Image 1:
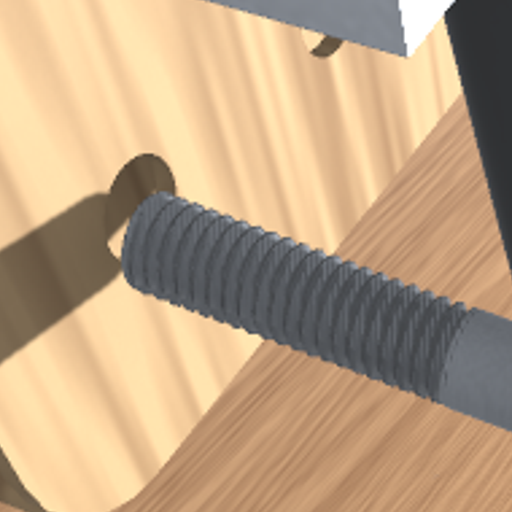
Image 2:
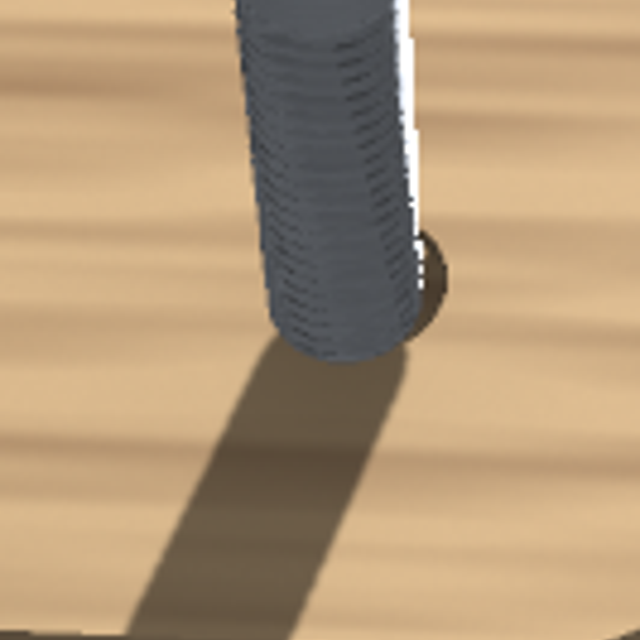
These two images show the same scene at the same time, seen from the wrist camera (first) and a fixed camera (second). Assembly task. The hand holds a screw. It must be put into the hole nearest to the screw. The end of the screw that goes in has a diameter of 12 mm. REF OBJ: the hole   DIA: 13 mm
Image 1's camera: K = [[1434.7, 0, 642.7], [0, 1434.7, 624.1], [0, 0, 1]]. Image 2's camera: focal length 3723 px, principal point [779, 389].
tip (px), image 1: [148, 240]
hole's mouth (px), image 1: [141, 209]
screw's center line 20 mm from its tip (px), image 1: [306, 299]
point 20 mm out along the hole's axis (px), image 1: [288, 259]
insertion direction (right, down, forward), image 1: [-0.91, -0.35, 0.22]
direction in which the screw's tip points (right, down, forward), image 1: [-0.93, -0.36, 0.09]
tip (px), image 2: [345, 303]
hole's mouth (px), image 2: [365, 285]
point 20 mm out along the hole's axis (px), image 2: [319, 139]
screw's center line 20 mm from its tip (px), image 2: [332, 144]
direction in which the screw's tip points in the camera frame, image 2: [-0.05, 0.55, 0.83]
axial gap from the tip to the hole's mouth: 4 mm
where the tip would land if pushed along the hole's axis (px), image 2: [354, 330]
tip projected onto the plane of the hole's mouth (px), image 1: [119, 230]
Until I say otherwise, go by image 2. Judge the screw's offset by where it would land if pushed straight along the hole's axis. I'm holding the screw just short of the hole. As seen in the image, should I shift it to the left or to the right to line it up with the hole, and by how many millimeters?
To the right, 2 mm
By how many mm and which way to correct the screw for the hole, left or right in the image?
2 mm right
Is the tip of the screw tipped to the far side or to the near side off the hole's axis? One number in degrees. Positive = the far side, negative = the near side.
0
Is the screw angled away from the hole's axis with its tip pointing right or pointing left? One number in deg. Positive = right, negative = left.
-8
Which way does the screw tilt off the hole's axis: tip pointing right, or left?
left
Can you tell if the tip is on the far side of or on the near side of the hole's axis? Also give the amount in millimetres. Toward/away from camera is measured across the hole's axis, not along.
4 mm to the near side
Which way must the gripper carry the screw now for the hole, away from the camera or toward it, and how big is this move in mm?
Away from the camera, 4 mm.
